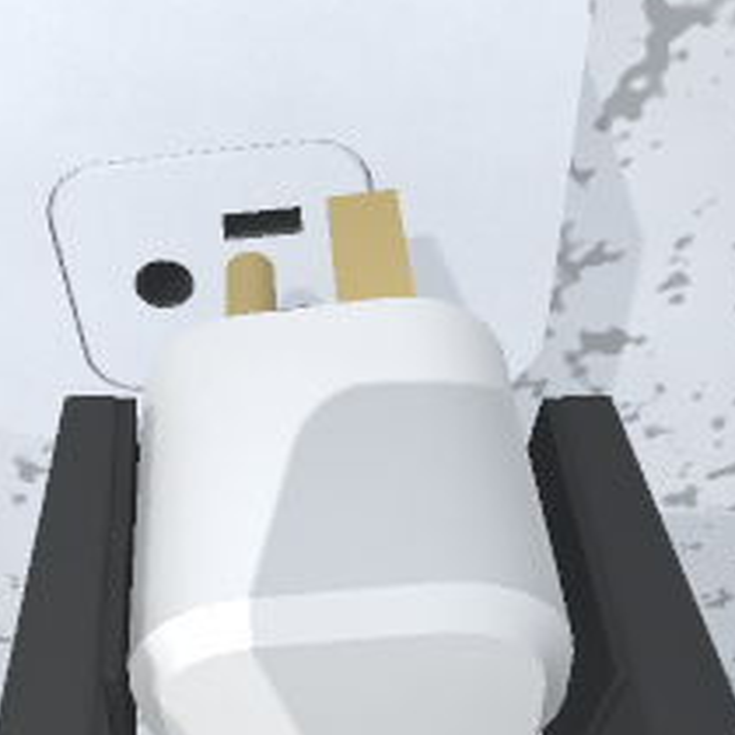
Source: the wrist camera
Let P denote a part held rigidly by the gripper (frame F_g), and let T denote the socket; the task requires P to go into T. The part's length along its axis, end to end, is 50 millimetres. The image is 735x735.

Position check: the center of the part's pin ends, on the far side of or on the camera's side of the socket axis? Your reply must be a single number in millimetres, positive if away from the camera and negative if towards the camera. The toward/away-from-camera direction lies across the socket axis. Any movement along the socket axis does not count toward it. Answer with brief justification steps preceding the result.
Tip at (310,261), socket at (219,279)
Gap along the axis ≈ 8.0 mm
Pushed straight in, it lands at (305,211)
Its miss has a component of 61.8 px towards the camera
Scale that way ≈ 8.04 px/mm
Offset = 61.8 / 8.04 = 7.7 mm
Answer: -7.7
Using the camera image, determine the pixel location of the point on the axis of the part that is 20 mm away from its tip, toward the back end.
(323,408)
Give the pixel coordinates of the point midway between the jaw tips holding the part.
(330,467)
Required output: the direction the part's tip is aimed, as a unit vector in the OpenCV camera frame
[0.00, -0.78, 0.63]
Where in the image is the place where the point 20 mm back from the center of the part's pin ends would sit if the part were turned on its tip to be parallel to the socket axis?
(323,408)
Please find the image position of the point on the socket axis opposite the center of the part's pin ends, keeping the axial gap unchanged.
(219,328)
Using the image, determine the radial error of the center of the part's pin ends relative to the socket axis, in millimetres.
12.0
